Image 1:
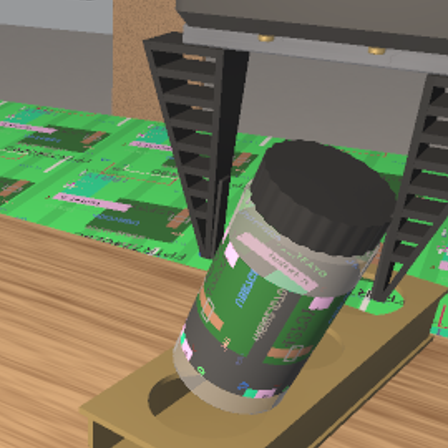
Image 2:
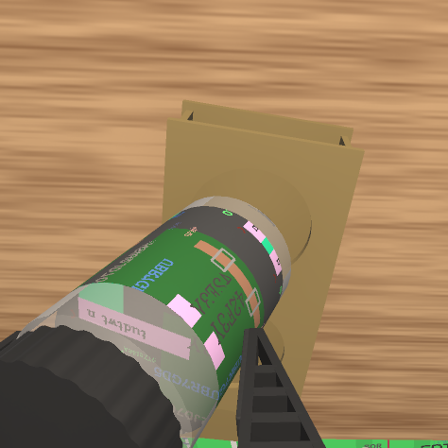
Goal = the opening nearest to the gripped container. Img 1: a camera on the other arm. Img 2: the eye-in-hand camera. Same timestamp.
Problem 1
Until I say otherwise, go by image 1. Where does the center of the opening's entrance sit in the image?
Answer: (207, 401)

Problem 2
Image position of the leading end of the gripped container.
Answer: (228, 371)

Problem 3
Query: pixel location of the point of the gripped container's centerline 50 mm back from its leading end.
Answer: (276, 282)

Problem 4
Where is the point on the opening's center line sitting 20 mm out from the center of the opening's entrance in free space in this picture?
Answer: (211, 363)

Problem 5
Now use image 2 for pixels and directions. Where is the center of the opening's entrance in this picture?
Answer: (249, 227)

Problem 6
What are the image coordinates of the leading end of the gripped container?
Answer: (231, 254)

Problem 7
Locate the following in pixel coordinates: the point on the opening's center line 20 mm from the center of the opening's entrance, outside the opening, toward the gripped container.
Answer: (246, 251)

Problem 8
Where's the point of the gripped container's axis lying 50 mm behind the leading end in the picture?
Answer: (163, 330)

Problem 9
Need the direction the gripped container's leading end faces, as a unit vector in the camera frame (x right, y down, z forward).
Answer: [0.30, -0.39, 0.87]

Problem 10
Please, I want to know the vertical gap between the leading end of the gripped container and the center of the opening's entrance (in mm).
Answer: 16.0 mm

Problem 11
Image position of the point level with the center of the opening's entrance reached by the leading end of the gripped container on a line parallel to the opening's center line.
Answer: (234, 235)

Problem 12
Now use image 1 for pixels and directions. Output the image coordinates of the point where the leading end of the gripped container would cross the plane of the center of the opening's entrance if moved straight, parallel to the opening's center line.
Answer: (224, 401)

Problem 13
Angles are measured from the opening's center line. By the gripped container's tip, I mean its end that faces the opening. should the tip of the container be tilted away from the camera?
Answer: no

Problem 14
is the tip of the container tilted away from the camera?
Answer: yes

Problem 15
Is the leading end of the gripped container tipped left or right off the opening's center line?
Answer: left

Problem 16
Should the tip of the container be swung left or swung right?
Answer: It should be swung right.
